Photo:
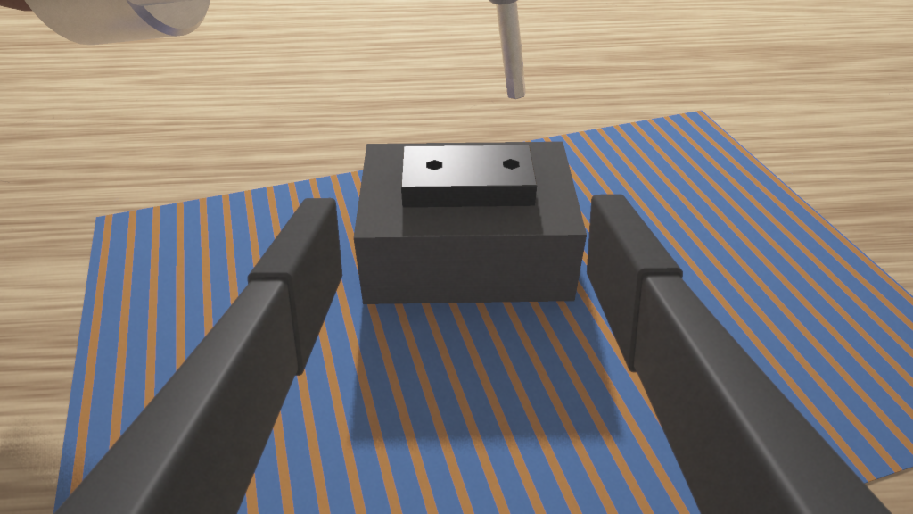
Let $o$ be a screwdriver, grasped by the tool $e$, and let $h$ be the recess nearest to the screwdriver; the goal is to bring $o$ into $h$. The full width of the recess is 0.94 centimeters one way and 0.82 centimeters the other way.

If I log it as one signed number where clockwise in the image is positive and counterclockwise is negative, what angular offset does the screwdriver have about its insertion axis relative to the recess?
14°

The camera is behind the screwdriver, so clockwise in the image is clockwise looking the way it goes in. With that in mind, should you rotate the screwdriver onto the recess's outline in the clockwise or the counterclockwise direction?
Rotate it in the counterclockwise direction.

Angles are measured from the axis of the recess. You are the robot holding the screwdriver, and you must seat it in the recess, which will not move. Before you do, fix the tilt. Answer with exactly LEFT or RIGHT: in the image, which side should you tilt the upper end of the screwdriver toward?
RIGHT

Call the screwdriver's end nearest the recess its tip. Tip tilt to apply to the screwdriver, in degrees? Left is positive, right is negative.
+10°

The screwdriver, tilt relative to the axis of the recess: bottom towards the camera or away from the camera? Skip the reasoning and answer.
towards

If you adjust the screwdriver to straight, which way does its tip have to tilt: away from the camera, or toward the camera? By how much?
Away from the camera, 6 degrees
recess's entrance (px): (511,164)
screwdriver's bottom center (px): (516,95)
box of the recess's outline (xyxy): [502, 158, 519, 169]
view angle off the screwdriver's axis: 67°
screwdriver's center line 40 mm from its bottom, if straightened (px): (523,9)
